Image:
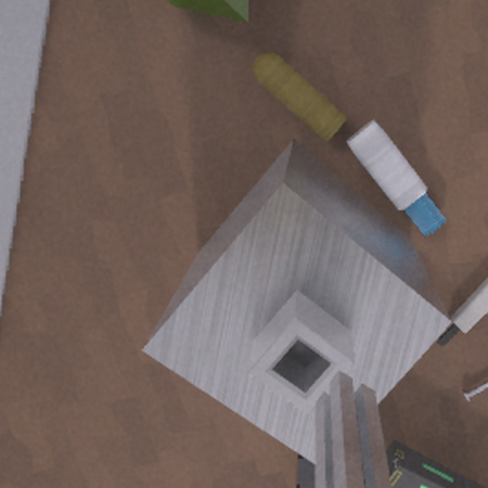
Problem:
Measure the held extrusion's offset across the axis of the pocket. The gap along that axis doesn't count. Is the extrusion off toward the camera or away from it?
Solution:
toward

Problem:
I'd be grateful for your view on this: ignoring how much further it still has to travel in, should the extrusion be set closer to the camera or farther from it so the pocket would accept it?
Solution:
farther

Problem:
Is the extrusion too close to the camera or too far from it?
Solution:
Too close

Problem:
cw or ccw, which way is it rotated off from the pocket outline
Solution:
ccw

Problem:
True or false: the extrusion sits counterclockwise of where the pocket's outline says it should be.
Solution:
True.

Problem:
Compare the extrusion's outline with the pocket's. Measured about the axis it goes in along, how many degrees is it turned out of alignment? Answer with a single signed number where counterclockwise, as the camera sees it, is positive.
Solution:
+7 degrees

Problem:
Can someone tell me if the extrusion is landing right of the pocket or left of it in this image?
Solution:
It's landing right of it.

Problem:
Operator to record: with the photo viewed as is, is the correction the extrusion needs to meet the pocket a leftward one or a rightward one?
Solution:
Leftward

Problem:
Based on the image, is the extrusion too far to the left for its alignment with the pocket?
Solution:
No
